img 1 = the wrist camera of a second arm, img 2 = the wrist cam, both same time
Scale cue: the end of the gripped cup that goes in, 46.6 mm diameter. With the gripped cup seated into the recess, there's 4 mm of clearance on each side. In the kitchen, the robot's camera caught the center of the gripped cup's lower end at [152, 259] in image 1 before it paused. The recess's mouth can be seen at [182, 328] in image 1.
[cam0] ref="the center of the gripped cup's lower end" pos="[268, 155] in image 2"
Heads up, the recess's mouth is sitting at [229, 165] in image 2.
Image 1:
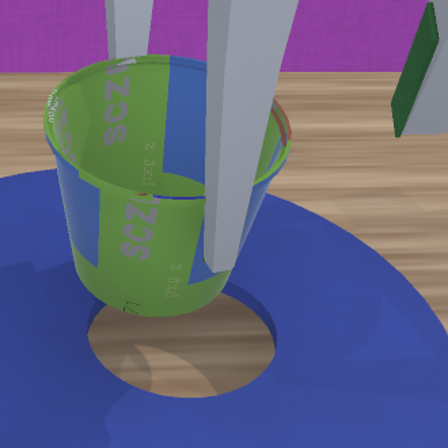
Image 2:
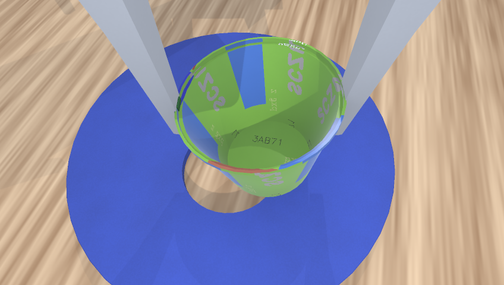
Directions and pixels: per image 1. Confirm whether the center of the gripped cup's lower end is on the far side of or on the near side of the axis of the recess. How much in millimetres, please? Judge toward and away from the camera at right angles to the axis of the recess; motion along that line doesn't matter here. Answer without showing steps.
19.0 mm to the far side

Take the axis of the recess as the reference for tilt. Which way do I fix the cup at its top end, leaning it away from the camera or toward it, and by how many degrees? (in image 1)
Away from the camera, 6°

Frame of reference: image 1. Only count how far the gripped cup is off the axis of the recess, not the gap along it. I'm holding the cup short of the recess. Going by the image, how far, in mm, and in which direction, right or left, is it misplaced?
10.3 mm, left

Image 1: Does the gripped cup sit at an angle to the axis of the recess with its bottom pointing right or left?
left

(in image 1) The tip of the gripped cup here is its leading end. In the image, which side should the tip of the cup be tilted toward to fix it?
Right

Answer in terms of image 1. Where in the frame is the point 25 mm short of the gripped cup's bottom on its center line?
[159, 195]

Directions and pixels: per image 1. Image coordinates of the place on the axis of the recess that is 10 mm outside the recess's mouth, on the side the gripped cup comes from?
[184, 301]

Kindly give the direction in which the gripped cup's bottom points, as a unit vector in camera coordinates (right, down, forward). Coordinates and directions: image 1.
[-0.08, 0.79, 0.61]

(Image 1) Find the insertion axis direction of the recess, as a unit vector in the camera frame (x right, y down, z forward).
[-0.05, 0.86, 0.51]

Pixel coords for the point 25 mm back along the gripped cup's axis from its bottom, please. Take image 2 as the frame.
[263, 131]

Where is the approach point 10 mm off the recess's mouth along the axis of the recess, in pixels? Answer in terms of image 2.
[228, 157]

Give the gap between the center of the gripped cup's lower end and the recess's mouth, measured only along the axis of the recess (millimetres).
9.7

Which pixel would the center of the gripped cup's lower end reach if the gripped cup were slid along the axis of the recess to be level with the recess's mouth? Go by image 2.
[267, 163]

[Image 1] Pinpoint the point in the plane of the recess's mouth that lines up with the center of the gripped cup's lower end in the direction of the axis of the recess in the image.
[150, 284]

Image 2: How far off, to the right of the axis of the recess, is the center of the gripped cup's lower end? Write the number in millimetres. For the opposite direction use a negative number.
21.6

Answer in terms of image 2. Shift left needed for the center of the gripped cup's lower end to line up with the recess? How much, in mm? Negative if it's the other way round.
21.6

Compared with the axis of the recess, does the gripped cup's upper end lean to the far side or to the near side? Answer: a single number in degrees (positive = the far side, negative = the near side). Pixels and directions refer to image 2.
1
